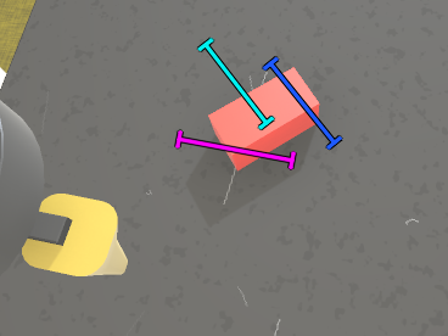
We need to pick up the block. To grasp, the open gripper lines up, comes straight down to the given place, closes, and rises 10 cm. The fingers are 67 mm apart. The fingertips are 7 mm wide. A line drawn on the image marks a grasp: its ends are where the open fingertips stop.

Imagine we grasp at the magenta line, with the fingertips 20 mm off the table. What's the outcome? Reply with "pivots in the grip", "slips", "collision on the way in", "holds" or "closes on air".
slips
